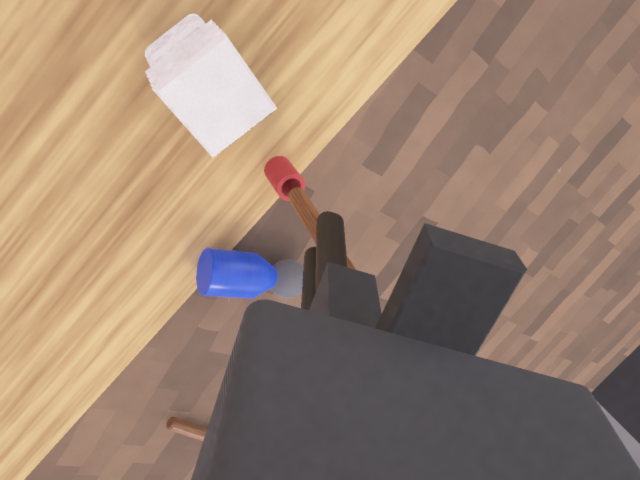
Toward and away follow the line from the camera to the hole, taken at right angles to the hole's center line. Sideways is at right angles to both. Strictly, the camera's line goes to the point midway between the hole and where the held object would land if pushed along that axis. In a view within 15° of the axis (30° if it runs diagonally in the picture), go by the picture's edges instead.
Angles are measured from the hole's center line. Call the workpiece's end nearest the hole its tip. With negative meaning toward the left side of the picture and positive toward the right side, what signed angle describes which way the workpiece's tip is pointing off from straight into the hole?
+2°
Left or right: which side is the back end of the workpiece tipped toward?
Left
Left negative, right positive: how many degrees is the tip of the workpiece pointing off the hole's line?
2°
